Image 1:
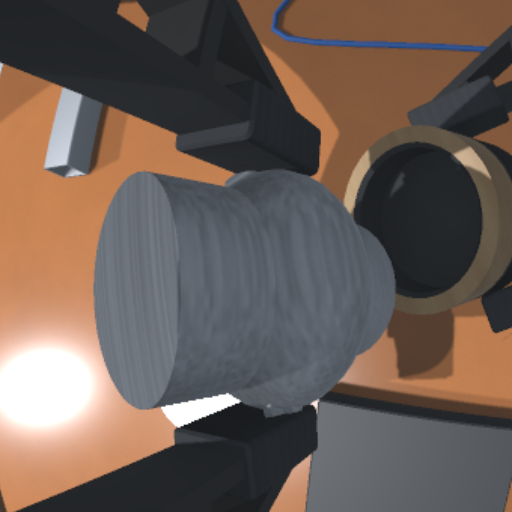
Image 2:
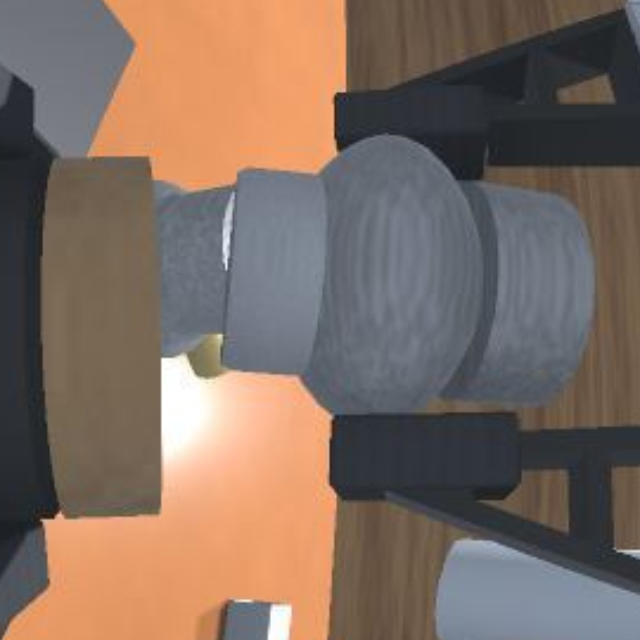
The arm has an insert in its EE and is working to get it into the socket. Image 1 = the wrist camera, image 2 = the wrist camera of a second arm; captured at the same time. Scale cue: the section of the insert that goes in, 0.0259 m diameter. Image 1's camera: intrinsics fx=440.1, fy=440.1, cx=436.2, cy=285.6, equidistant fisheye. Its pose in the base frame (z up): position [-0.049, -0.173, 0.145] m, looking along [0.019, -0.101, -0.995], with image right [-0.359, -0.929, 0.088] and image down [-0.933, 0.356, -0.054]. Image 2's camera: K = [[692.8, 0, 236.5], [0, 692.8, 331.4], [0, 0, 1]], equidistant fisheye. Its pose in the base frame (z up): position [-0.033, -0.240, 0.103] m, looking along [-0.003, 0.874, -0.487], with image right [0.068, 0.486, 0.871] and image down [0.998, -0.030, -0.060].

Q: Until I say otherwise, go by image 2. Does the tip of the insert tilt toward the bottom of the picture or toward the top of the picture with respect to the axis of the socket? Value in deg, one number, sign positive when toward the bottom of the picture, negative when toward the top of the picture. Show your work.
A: Tip at (229, 267)
30 mm back along its center line: (454, 290)
If it were straight, that would be at (443, 267)
The difference has a component of 24.1 px toward the bottom of the picture
At about 7.37 px/mm, that's 24.1 / 7.37 = 3.3 mm
Its rear end leans asin(3.3 / 30) = 6° that way, so its tip points toward the top of the picture
Final answer: -6
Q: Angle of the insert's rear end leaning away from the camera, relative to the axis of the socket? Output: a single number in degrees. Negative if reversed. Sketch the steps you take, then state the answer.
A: Tip at (229, 267)
30 mm back along its center line: (454, 290)
If it were straight, that would be at (443, 267)
The difference has a component of 13.8 px nearer to the camera
At about 3.37 px/mm, that's 13.8 / 3.37 = 4.1 mm
Its rear end leans asin(4.1 / 30) = 8° that way, so its tip points further from the camera
Final answer: -8
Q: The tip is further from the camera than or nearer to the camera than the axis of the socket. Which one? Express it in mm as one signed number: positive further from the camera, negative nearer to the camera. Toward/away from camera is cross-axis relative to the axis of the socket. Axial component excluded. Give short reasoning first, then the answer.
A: Image 2: tip at (229, 267), socket at (149, 335)
Image 1: tip at (342, 289), socket at (411, 220)
Let g be the gap along the axis, d the offset away from image 2's camera, and s the offset downward in image 2
s ≈ -7.6 mm
In image 2 it looks 10.3 mm out along the axis: 1.0 g - 0.05 d = 10.3
In image 1 it looks 13.9 mm out along the axis: 0.58 g + 0.74 d + 0.34 s = 13.9
Solving: g = 11.0 mm, d = 13.7 mm
Final answer: 13.7
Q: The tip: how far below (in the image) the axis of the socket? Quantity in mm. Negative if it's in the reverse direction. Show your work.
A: Tip at (229, 267), socket at (149, 335)
Gap along the axis ≈ 11.0 mm
Pushed straight in, it lands at (142, 269)
Its miss has a component of 66.2 px toward the top of the picture
Scale that way ≈ 8.69 px/mm
Offset = 66.2 / 8.69 = 7.6 mm
Final answer: -7.6
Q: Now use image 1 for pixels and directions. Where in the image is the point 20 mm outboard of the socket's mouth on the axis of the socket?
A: (339, 224)
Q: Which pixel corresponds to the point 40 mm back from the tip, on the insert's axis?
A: (147, 290)
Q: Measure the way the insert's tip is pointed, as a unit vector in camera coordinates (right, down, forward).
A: [0.46, 0.00, 0.89]
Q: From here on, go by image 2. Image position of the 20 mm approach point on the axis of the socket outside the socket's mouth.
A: (331, 330)
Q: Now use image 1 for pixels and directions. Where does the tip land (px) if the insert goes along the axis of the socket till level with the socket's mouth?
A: (378, 281)
